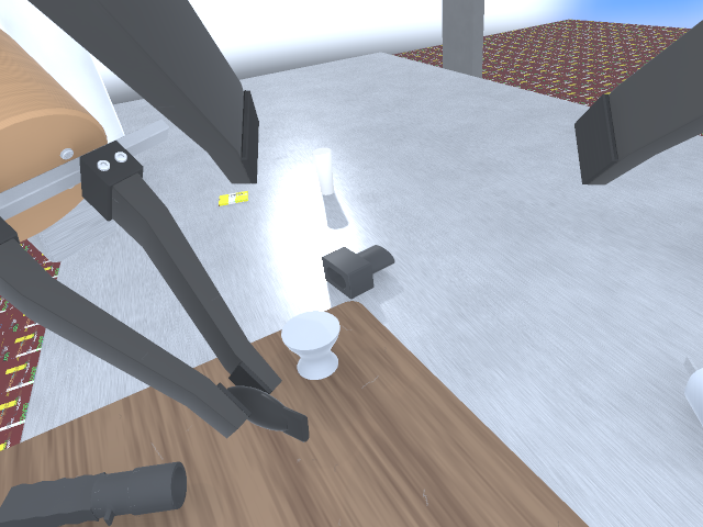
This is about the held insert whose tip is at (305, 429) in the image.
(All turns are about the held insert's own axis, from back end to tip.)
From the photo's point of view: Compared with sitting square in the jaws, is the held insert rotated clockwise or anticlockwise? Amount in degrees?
19° clockwise
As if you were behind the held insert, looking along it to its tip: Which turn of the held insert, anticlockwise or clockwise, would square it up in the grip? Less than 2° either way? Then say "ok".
Clockwise
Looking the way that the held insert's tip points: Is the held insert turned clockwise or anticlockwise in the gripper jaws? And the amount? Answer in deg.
19° anticlockwise
